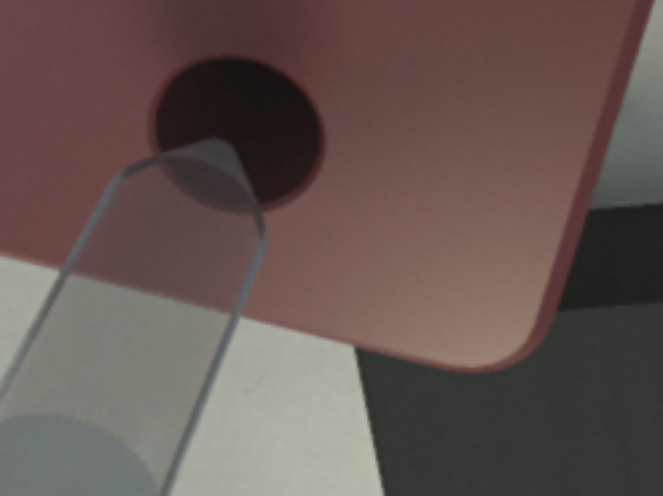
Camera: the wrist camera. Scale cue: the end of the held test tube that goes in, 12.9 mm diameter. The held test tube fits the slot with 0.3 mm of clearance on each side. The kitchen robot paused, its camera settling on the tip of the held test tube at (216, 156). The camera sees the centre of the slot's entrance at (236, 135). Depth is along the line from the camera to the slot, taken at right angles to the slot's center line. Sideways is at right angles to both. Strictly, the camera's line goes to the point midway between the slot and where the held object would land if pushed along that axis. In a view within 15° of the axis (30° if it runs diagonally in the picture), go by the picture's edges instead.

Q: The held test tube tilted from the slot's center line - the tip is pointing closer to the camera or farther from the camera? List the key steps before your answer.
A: Tip at (216, 156)
30 mm back along its center line: (118, 367)
If it were straight, that would be at (128, 351)
The difference has a component of 19.0 px farther from the camera
At about 12.17 px/mm, that's 19.0 / 12.17 = 1.6 mm
Its tail end leans asin(1.6 / 30) = 3° that way, so its tip points closer to the camera
Answer: closer
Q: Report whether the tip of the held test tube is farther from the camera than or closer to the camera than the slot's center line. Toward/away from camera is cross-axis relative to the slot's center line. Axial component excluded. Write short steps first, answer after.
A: Tip at (216, 156), slot at (236, 135)
Gap along the axis ≈ 3.3 mm
Pushed straight in, it lands at (224, 138)
Its miss has a component of 7.5 px farther from the camera
Scale that way ≈ 10.72 px/mm
Offset = 7.5 / 10.72 = 0.7 mm
Answer: farther
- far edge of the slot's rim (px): (207, 201)
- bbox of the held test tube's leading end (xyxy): [196, 138, 236, 173]
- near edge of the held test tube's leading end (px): (223, 140)
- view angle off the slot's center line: 28°
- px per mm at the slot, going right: 12.5
